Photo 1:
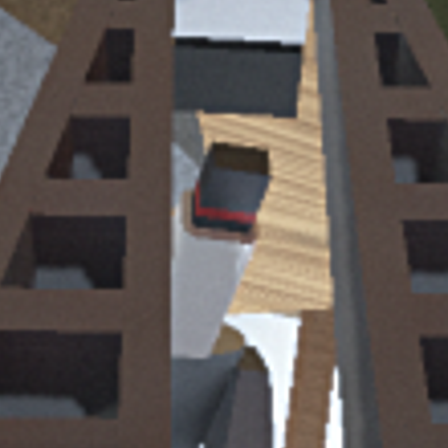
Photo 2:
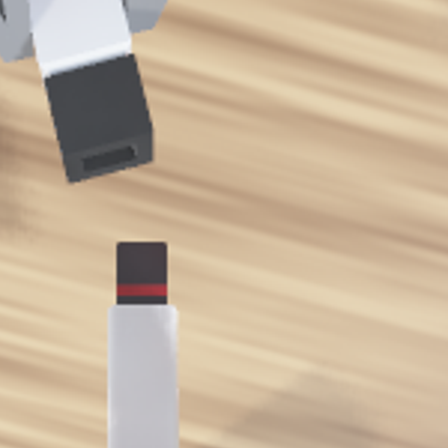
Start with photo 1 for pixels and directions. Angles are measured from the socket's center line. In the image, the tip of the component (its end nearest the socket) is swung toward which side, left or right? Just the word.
right
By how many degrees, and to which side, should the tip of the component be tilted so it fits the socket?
12.6° to the left
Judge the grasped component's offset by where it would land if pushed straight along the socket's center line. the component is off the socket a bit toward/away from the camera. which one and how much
toward, 1.2 mm
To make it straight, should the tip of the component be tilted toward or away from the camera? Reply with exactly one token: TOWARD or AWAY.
TOWARD
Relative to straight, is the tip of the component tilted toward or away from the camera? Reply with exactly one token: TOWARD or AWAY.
AWAY
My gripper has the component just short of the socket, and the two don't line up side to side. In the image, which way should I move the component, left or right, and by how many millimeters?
Left, 1.0 mm
